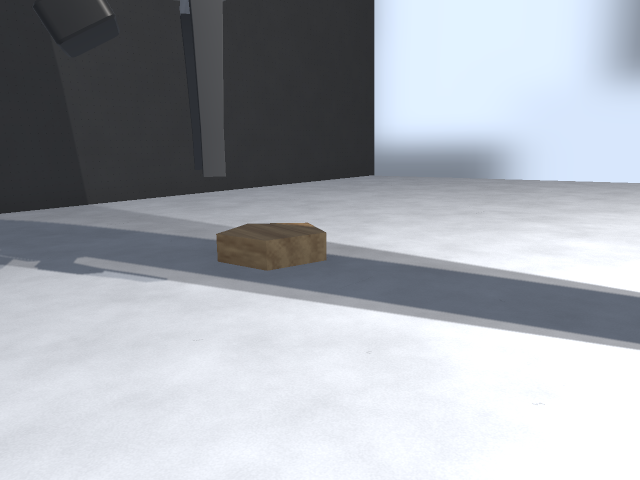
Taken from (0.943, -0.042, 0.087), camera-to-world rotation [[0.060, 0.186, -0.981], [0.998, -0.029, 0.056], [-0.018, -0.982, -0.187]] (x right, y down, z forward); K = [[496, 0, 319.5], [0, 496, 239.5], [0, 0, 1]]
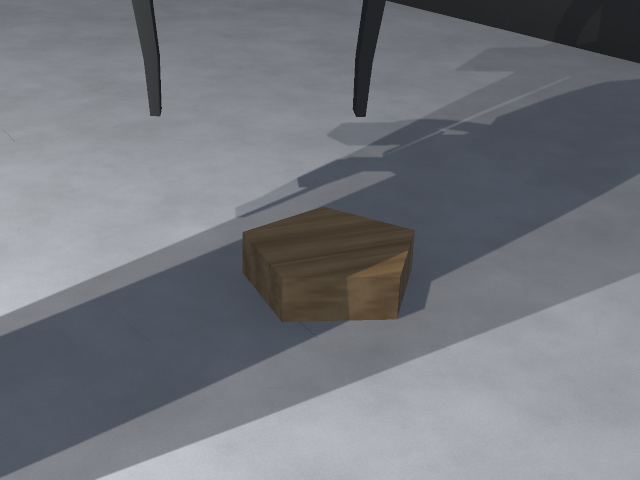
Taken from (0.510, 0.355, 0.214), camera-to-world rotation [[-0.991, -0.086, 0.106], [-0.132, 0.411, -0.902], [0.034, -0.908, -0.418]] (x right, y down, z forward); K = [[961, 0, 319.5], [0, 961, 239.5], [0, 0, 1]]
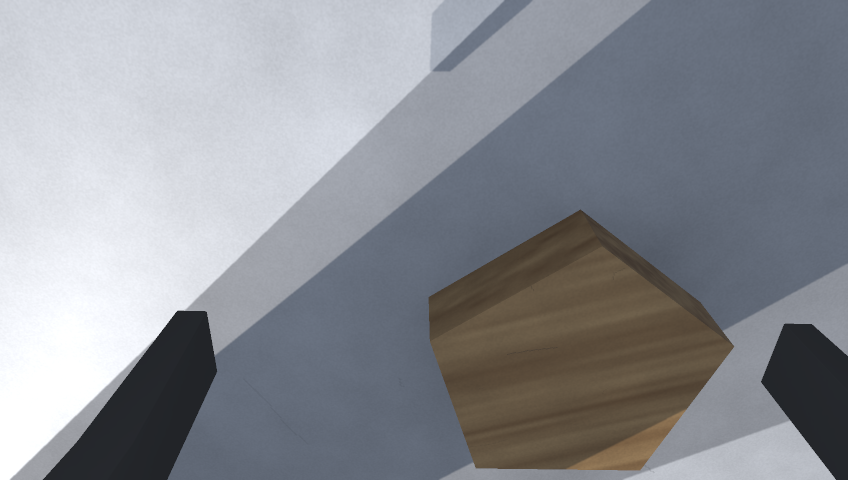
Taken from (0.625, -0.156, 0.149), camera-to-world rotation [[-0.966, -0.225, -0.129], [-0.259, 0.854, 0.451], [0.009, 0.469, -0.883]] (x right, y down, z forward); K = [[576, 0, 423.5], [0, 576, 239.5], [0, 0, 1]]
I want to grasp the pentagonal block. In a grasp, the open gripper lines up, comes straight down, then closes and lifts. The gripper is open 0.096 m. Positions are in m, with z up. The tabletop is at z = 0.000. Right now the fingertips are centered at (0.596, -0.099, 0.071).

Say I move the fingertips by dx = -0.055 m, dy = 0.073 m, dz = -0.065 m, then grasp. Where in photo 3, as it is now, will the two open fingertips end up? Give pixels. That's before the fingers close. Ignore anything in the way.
(416, 421) and (698, 426)

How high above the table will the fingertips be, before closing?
0.006 m

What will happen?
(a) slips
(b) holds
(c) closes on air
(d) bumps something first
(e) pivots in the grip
b

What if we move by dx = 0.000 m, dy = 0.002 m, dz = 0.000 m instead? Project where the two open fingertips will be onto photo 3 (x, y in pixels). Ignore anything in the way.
(211, 351) and (766, 362)

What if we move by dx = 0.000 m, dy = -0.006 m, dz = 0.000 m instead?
(215, 312) and (792, 324)
